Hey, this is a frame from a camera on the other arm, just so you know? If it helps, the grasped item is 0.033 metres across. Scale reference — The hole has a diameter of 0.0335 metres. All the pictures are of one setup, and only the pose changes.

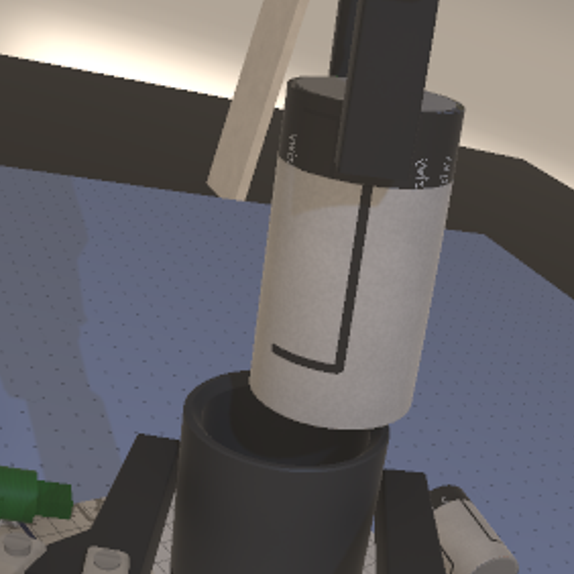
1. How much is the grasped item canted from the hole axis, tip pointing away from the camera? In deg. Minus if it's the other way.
0
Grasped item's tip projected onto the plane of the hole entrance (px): (328, 402)

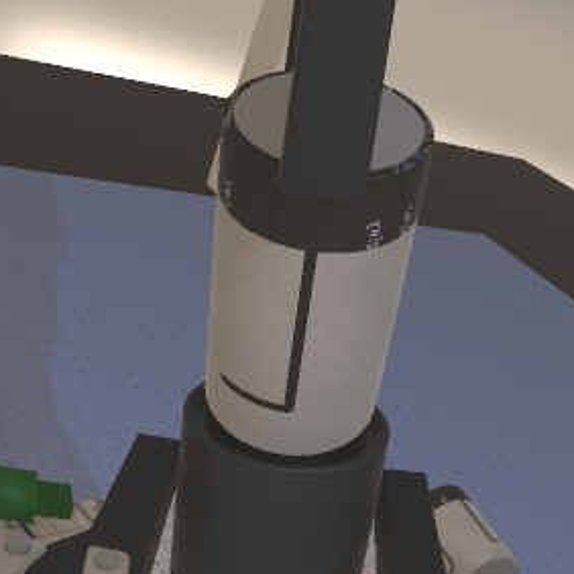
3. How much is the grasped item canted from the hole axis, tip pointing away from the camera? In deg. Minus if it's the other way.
20
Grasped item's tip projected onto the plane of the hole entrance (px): (287, 415)

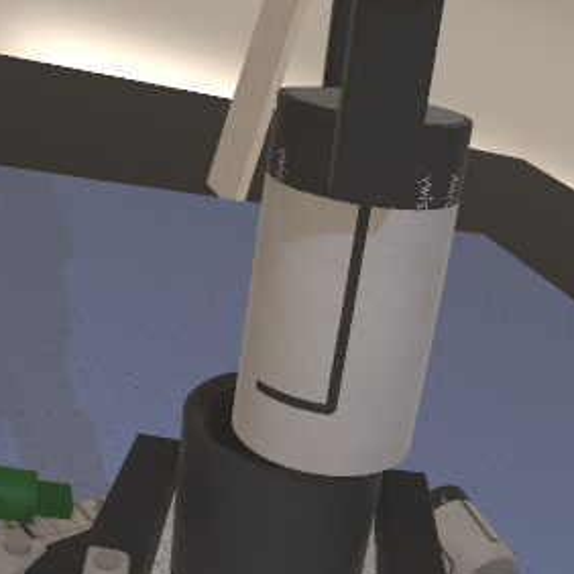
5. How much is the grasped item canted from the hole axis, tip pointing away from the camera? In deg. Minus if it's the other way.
-2
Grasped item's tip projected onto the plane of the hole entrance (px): (318, 446)

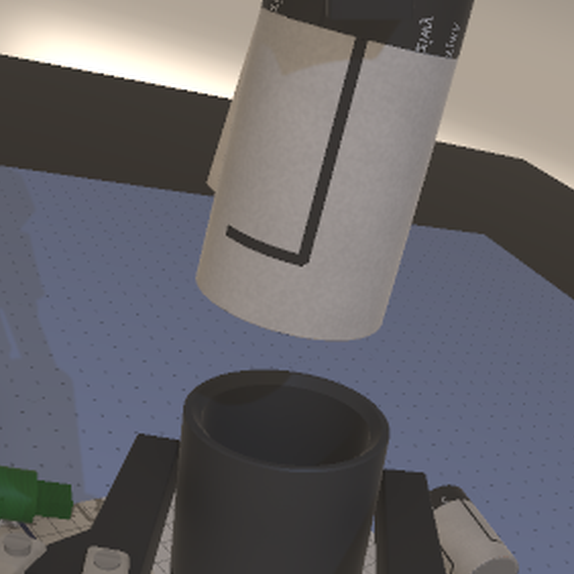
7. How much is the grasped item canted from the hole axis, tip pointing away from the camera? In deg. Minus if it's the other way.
-1
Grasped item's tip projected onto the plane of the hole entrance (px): (269, 443)

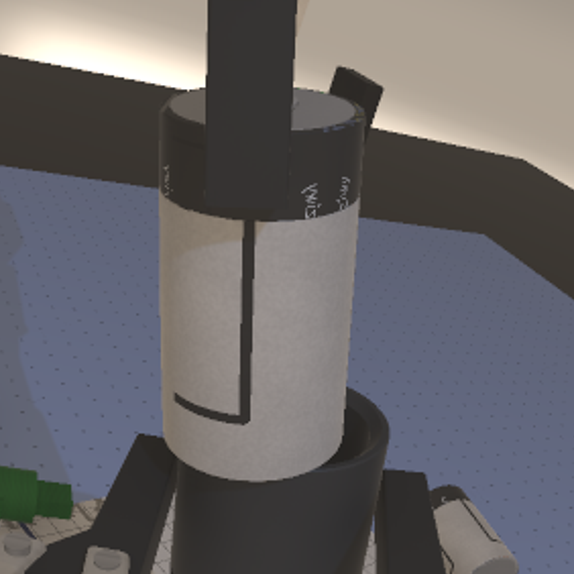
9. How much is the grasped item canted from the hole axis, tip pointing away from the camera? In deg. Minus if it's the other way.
4
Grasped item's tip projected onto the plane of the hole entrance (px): (251, 438)

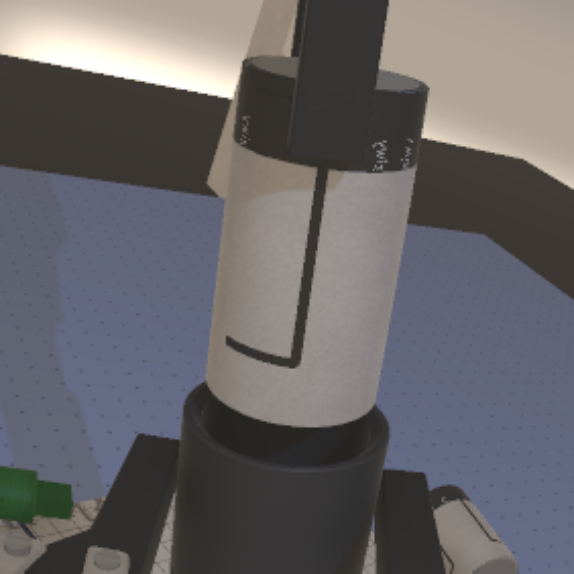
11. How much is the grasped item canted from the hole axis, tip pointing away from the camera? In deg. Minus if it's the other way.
0
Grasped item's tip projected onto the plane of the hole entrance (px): (286, 414)

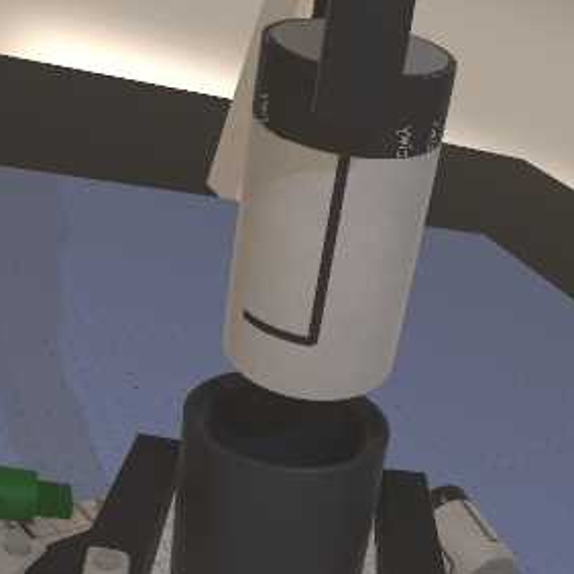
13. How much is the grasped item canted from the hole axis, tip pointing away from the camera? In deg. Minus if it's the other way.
9
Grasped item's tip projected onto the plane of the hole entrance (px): (298, 410)

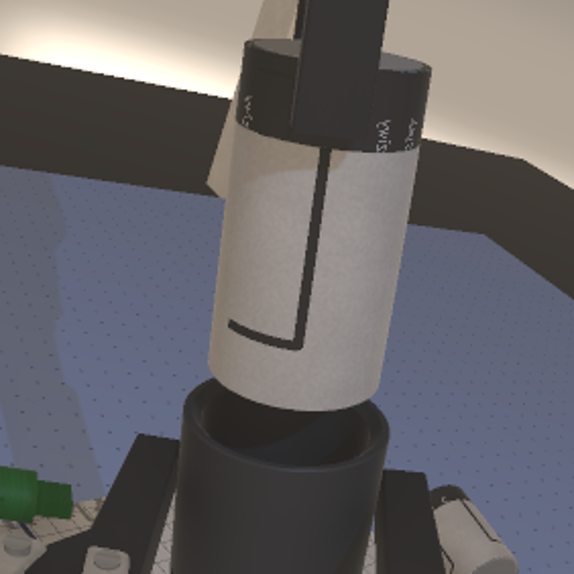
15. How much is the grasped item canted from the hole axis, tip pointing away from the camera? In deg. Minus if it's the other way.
0
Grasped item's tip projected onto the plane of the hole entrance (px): (287, 415)
